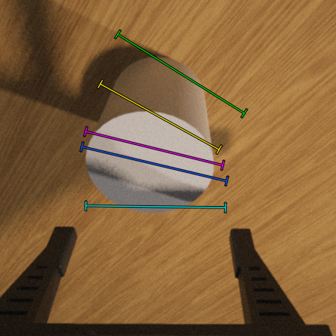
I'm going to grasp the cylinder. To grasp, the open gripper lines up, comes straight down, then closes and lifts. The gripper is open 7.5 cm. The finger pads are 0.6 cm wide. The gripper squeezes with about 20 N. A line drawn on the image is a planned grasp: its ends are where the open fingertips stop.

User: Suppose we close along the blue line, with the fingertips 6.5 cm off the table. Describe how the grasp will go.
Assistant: It's held firmly, and lifts cleanly.
